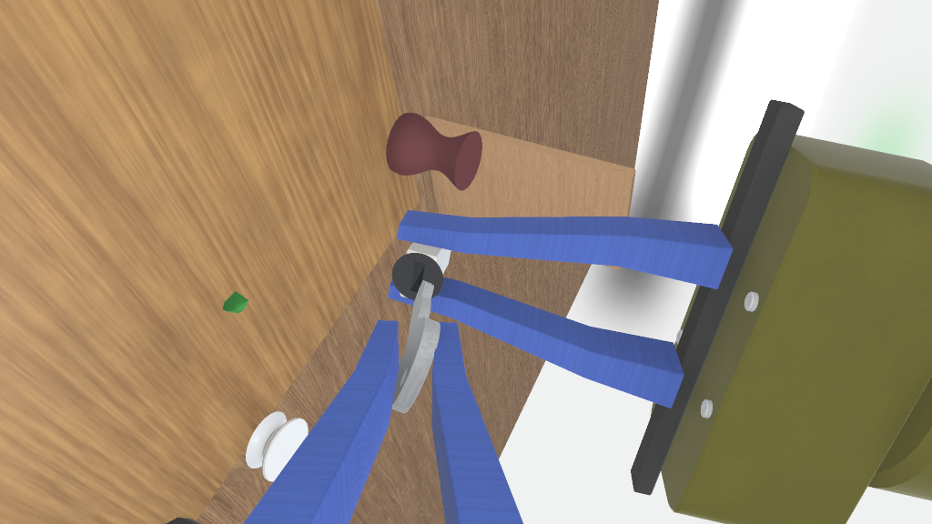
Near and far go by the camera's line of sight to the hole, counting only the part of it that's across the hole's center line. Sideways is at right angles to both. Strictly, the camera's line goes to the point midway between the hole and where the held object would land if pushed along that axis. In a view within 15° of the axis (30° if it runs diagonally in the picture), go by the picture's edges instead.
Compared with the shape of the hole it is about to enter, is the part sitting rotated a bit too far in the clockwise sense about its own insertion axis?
Yes

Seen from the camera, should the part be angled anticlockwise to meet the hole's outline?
Yes

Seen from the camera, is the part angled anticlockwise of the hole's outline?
No

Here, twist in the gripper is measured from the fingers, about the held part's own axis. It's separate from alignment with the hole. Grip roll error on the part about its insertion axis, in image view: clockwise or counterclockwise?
clockwise

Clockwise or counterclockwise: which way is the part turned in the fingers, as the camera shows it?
clockwise

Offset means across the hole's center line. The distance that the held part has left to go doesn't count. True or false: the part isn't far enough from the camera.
True

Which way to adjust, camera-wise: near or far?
Far.

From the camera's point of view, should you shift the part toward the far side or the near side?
The far side

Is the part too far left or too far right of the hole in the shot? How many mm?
Right, 3.0 mm

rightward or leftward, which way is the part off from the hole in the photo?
rightward

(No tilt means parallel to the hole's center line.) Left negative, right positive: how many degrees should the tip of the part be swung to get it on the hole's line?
9.2°

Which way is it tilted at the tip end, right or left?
left

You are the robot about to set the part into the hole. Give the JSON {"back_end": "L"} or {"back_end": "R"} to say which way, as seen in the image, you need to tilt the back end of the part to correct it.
{"back_end": "L"}
